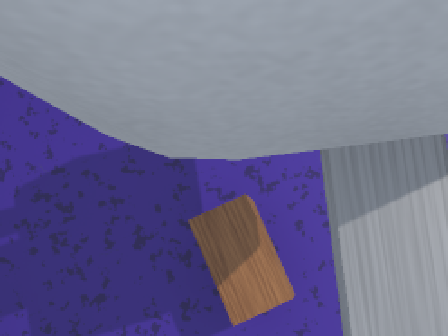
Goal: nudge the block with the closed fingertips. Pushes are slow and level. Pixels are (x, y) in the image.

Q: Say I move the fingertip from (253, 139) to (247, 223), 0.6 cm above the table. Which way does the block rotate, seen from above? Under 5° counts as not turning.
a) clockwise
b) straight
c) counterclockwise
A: b
